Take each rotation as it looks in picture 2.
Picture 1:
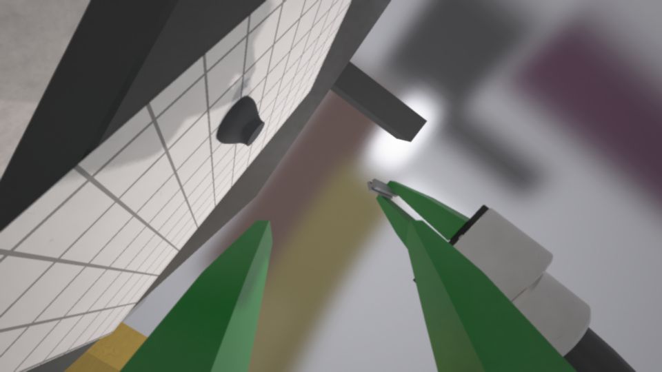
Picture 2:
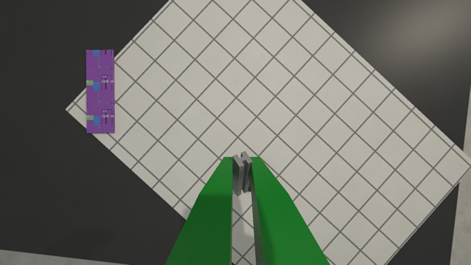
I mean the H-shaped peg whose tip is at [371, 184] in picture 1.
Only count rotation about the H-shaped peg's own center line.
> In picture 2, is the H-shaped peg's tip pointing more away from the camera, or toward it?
Away

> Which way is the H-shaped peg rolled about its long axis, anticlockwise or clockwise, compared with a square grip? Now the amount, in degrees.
Anticlockwise, 28°
